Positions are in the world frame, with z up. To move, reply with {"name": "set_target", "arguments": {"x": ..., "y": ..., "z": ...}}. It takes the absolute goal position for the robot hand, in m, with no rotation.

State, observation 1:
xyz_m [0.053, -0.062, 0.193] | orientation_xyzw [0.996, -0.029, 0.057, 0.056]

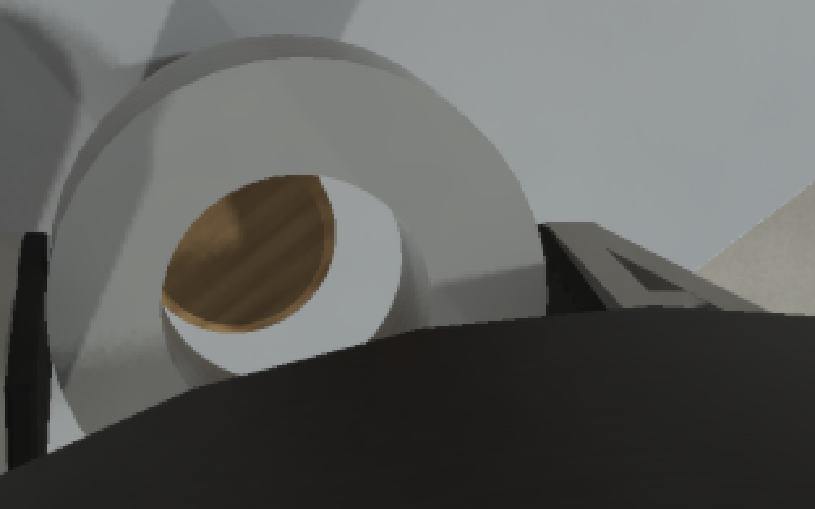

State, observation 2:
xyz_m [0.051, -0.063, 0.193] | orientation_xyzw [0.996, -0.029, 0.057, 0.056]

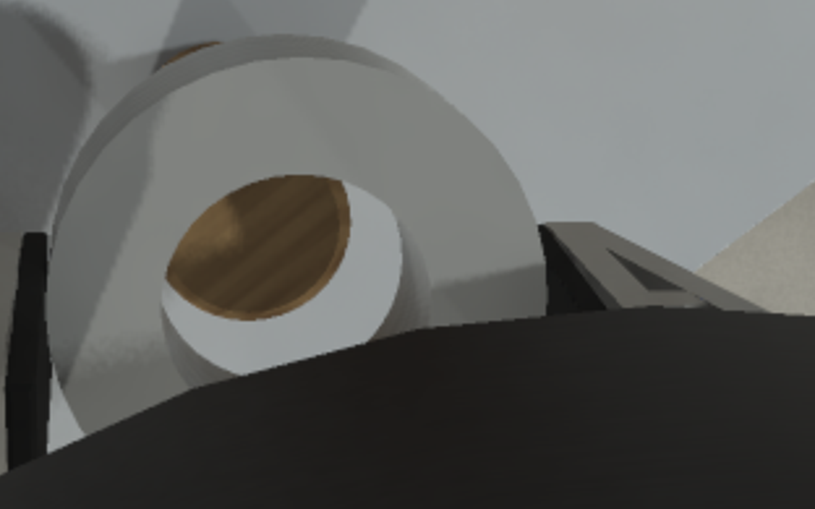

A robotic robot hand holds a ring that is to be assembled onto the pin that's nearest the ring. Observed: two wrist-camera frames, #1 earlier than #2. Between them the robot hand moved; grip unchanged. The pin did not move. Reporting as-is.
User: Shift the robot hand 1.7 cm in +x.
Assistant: {"name": "set_target", "arguments": {"x": 0.068, "y": -0.063, "z": 0.193}}
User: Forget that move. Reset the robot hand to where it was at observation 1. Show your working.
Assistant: Now at [0.051, -0.063, 0.193]
Move by [0.002, 0.001, 0.000]
x: 0.051 + 0.002 = 0.053
y: -0.063 + 0.001 = -0.062
z: 0.193 + 0.000 = 0.193
Final answer: {"name": "set_target", "arguments": {"x": 0.053, "y": -0.062, "z": 0.193}}
